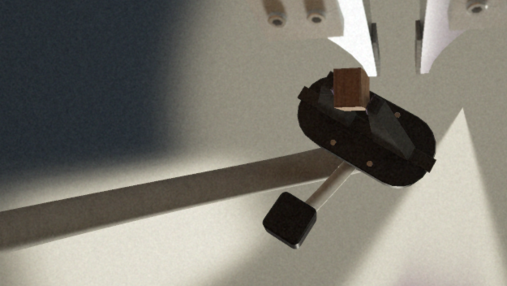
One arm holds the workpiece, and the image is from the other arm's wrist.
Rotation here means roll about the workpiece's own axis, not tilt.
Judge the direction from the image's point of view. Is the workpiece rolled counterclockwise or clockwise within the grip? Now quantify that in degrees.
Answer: 30° counterclockwise

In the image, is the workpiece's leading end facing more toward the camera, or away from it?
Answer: toward

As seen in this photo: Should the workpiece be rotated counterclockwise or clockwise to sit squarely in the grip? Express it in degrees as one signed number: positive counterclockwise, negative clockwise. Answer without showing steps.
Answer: -30

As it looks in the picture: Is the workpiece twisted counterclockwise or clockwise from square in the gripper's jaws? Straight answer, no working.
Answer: counterclockwise

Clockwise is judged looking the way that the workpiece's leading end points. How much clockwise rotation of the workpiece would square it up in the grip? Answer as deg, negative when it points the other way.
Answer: -30
